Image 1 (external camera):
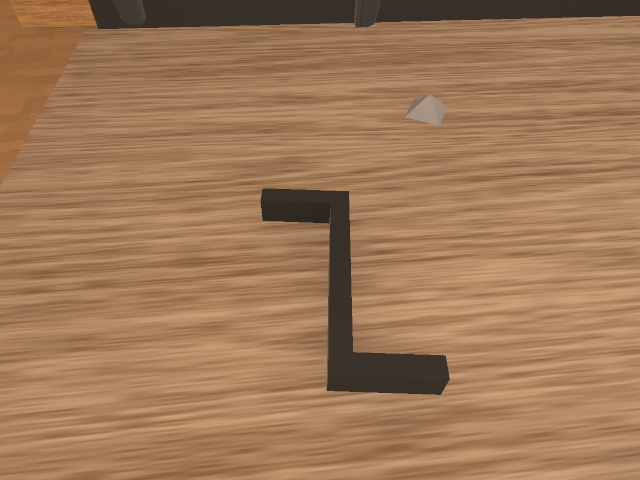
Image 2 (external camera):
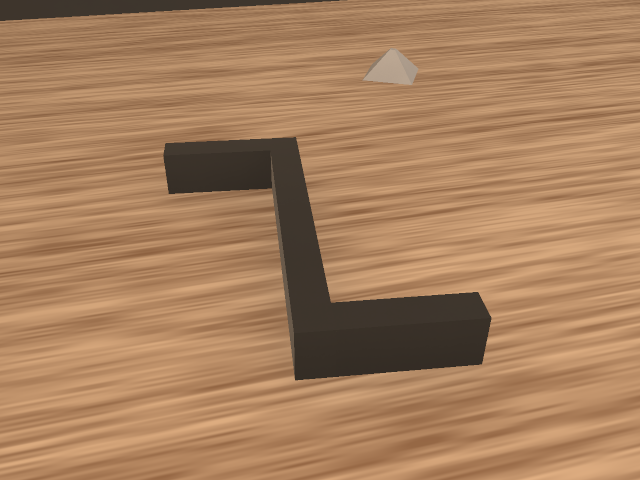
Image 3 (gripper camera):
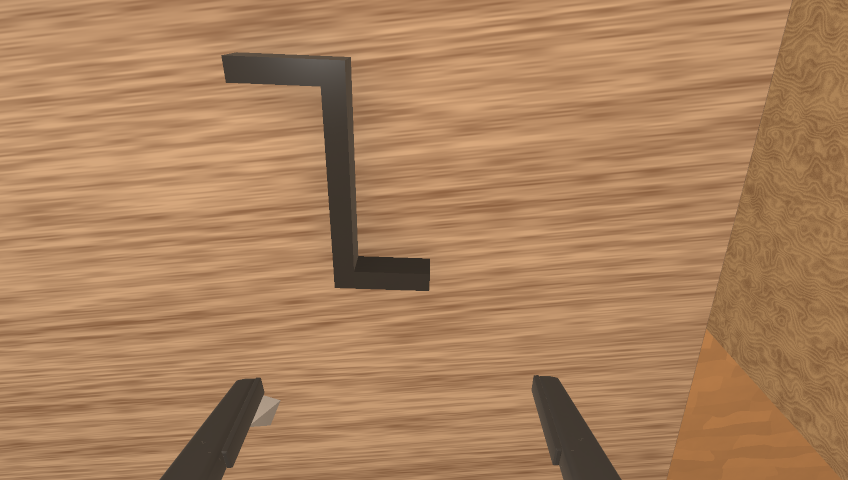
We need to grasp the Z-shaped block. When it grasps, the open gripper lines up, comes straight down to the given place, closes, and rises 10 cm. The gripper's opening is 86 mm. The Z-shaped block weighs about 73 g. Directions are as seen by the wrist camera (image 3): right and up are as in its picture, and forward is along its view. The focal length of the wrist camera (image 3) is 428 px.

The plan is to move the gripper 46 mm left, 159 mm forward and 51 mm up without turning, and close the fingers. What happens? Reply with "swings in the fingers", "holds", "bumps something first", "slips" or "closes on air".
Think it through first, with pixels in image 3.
Open fingertips: (283, 232) and (407, 231)
Their height above the table: 12 mm
Way in: clear.
The fingers overlap it by 10 mm from their tips.
Width at the pads: 14 mm
Once gripped, the pads press on it head-on.
Weight: about 73 g
Center of mass: (342, 182), 35 mm horizontally from the middle of where it's gripped
The pads can hold that.
Answer: holds
